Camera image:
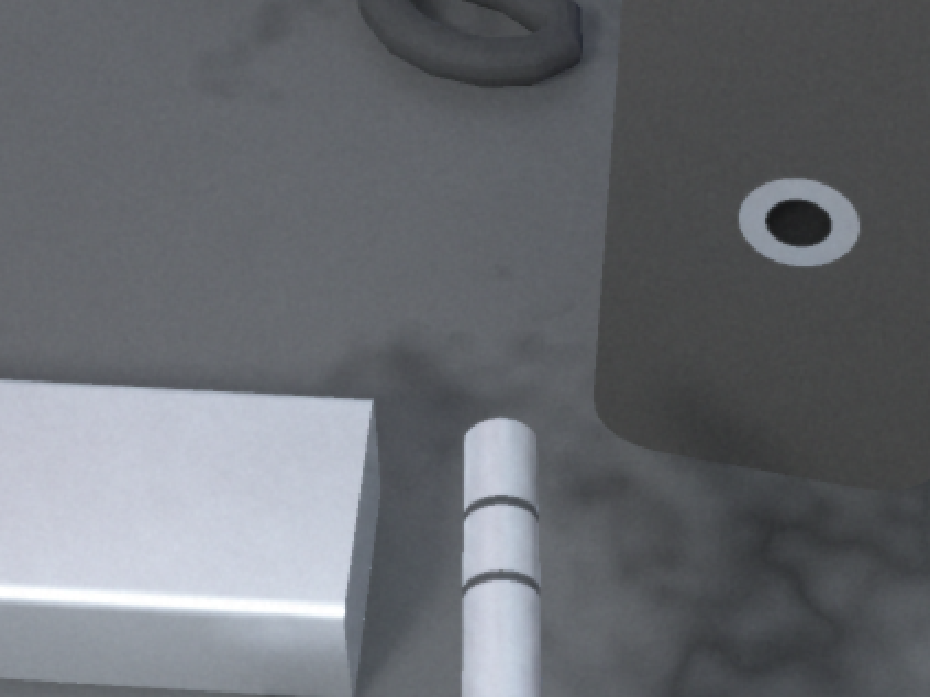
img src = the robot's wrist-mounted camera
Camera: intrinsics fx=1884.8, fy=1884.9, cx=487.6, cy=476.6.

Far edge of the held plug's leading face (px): (498, 447)
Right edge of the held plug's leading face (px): (525, 433)
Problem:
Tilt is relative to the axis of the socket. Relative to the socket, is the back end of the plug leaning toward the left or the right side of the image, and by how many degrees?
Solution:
Toward the right side, 13.1 degrees
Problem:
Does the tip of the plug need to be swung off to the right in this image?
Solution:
Yes.
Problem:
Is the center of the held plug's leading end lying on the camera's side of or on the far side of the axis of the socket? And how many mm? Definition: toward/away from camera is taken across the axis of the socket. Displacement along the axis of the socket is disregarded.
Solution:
Camera's side, 4.3 mm
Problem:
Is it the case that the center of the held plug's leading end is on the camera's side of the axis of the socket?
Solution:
Yes
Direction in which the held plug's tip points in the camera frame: [0.00, -0.81, 0.59]
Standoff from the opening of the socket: 37.5 mm
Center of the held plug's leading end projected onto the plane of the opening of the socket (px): (584, 143)
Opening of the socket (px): (798, 223)
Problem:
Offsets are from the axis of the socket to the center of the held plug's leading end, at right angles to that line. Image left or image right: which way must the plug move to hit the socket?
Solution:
Image right
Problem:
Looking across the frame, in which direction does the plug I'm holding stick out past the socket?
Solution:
To the left.
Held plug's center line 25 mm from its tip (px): (501, 680)
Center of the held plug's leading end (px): (500, 432)
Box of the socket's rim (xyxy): [765, 198, 832, 247]
